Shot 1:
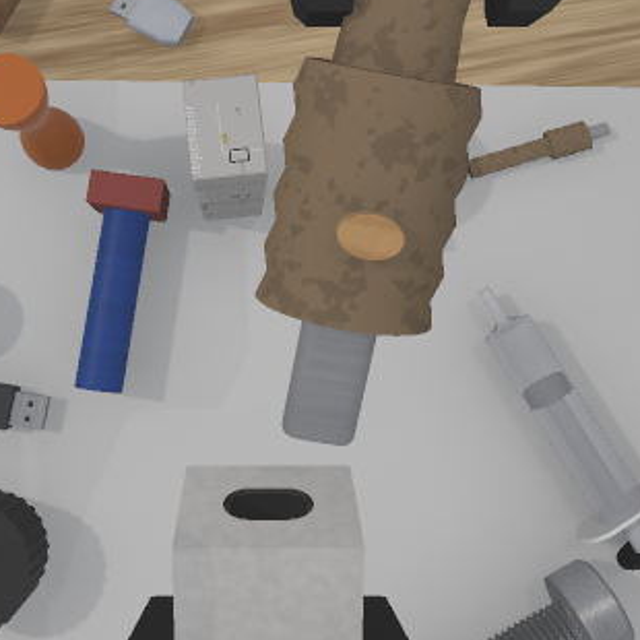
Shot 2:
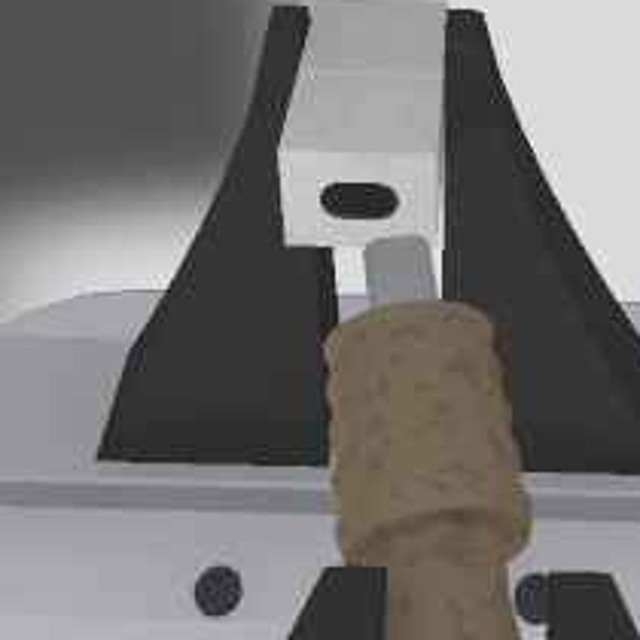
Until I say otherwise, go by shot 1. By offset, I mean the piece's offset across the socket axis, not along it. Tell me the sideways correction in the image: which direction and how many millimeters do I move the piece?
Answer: Left, 3.4 mm

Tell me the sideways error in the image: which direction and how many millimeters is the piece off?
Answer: Right, 3.4 mm

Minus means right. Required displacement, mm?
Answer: 3.4 mm

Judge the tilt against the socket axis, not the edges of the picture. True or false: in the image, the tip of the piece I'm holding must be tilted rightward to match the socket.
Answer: True

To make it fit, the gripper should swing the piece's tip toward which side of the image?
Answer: Right
